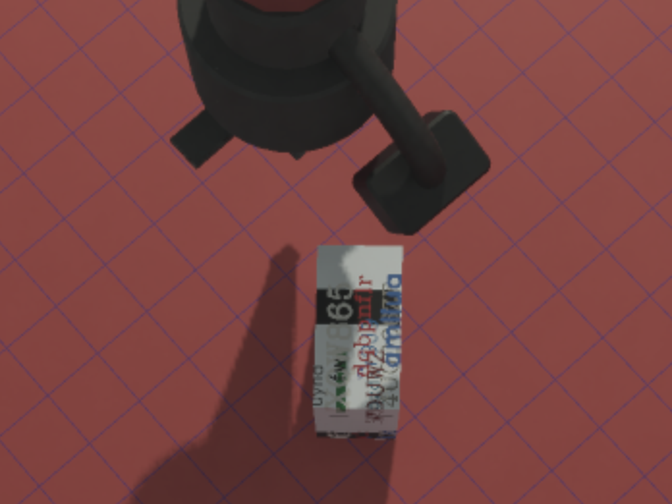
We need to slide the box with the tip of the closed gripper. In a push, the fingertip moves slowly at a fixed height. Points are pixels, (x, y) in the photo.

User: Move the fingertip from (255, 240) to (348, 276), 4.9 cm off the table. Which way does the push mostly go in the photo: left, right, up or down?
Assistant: right

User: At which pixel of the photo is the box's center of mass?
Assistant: (358, 345)

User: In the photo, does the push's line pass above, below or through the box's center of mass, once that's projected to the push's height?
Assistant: Above it

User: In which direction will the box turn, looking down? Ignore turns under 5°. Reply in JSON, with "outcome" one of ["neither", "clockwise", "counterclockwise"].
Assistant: {"outcome": "clockwise"}
